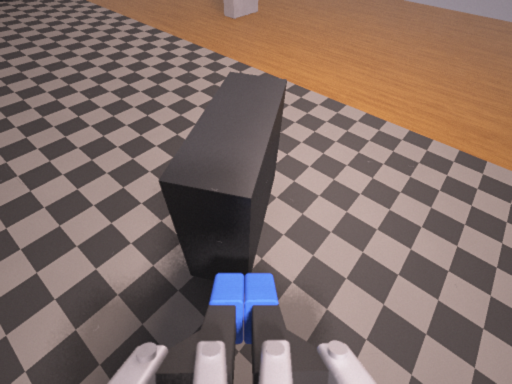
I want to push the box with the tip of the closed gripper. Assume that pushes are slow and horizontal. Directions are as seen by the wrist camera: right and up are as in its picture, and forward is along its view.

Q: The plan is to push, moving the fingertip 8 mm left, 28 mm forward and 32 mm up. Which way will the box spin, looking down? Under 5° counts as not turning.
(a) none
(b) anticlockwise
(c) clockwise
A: a
